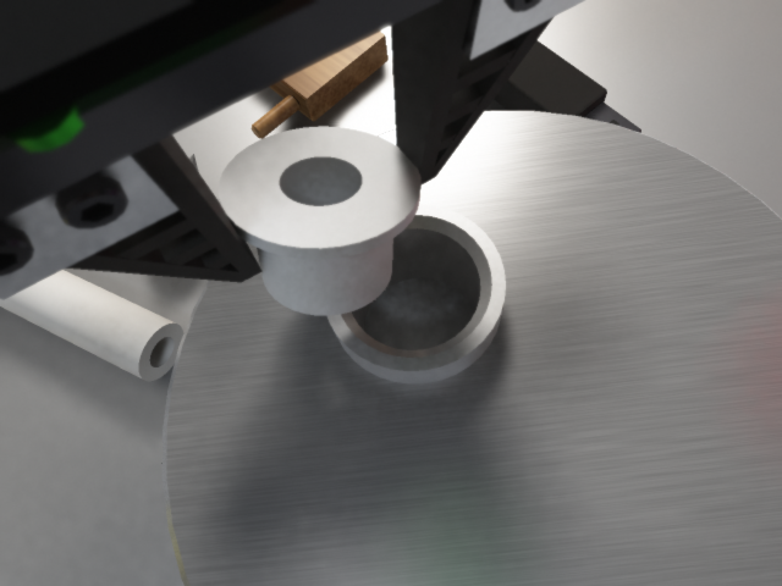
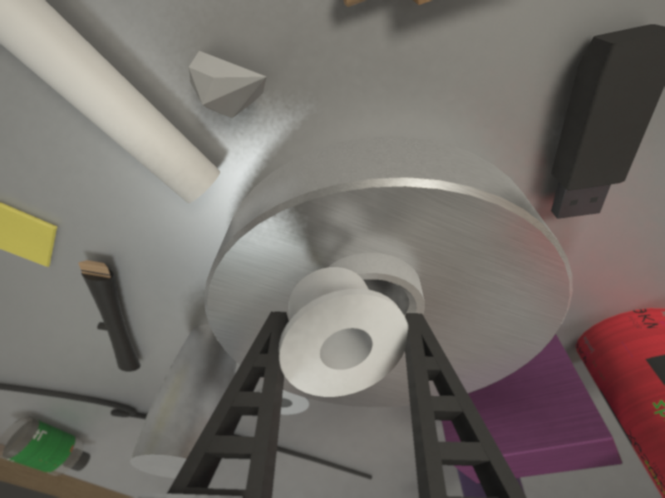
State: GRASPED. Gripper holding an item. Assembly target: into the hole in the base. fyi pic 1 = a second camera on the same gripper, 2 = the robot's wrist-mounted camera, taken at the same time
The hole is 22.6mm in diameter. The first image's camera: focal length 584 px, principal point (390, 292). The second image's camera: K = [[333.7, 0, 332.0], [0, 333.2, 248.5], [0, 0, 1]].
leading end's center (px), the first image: (327, 266)
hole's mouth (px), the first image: (412, 282)
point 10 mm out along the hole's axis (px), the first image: (408, 254)
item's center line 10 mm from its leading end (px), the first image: (324, 219)
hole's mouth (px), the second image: (369, 310)
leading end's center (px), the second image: (329, 302)
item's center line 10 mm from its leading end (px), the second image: (338, 327)
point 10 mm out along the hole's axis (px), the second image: (371, 341)
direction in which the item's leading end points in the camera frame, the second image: [-0.23, -0.45, 0.86]
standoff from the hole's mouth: 3.8 mm
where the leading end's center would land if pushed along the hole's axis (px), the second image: (329, 291)
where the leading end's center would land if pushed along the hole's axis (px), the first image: (332, 277)
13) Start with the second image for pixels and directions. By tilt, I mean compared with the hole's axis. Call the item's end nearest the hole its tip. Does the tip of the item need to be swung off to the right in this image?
Yes.
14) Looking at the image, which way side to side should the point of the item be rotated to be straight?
Right
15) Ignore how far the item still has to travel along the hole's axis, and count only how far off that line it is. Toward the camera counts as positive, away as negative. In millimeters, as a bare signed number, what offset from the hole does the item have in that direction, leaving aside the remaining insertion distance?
8.3
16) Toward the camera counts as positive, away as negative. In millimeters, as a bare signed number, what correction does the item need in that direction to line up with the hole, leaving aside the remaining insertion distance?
-8.3
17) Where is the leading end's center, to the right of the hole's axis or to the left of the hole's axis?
left
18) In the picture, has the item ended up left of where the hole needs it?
Yes
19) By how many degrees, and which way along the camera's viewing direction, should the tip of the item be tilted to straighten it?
14° toward the camera
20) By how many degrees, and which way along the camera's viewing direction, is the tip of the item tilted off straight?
14° away from the camera
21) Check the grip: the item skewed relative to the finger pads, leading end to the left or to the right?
left
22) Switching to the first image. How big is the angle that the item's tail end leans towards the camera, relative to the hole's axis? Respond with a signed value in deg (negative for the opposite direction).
-17
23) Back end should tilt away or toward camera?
toward
